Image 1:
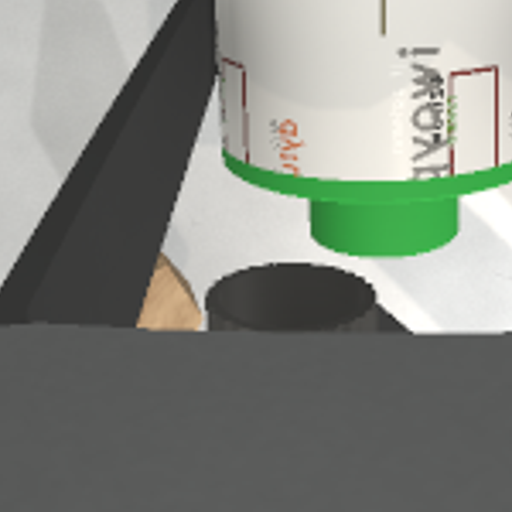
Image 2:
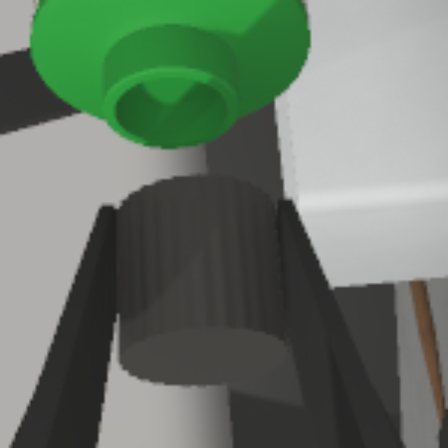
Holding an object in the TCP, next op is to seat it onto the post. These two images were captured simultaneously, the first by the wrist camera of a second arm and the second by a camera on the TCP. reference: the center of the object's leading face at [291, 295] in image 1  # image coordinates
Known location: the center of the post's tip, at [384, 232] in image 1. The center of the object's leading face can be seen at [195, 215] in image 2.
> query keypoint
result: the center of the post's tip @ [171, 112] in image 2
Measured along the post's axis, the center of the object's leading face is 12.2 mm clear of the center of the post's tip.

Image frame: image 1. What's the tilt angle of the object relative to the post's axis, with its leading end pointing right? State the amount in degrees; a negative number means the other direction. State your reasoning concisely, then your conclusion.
Leading end at [291, 295]
10 mm back along its center line: [292, 346]
If it were straight, that would be at [293, 347]
The difference has a component of 1.4 px left
At about 5.71 px/mm, that's 1.4 / 5.71 = 0.2 mm
Its tail end leans asin(0.2 / 10) = 1° that way, so its leading end points right
Answer: 1

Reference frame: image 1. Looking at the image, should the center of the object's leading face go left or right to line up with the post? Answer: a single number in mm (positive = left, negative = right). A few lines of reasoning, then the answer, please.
Leading end at [291, 295], post at [384, 232]
Gap along the axis ≈ 12.2 mm
Pushed straight on, it lands at [288, 229]
Its miss has a component of 96.0 px left
Scale that way ≈ 5.97 px/mm
Offset = 96.0 / 5.97 = 16.1 mm
Answer: -16.1

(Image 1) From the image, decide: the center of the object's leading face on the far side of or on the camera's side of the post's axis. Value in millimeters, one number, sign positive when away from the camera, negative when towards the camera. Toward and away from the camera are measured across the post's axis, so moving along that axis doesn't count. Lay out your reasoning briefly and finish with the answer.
Image 1: leading end at [291, 295], post at [384, 232]
Image 2: leading end at [195, 215], post at [171, 112]
Let g be the gap along the axis, d the offset away from image 1's camera, and s the offset to the right in image 1
s ≈ -16.1 mm
In image 1 it looks 10.7 mm out along the axis: 0.94 g - 0.34 d - 0.02 s = 10.7
In image 2 it looks 4.1 mm across the axis (right is positive): 1.0 d - 0.08 s = 4.1
Solving: g = 12.1 mm, d = 2.8 mm
Answer: 2.8

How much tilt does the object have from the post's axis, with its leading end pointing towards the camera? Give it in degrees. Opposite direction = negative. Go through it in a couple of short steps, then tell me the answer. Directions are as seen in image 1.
Leading end at [291, 295]
10 mm back along its center line: [292, 346]
If it were straight, that would be at [293, 347]
The difference has a component of 0.7 px away from the camera
At about 2.44 px/mm, that's 0.7 / 2.44 = 0.3 mm
Its tail end leans asin(0.3 / 10) = 2° that way, so its leading end points towards the camera
Answer: 2
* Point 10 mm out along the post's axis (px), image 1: [385, 287]
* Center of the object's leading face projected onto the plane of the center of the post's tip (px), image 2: [193, 160]

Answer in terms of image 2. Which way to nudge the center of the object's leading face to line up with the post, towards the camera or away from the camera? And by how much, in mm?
Towards, 15.9 mm

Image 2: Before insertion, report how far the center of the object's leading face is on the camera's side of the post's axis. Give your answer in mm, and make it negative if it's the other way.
-15.9
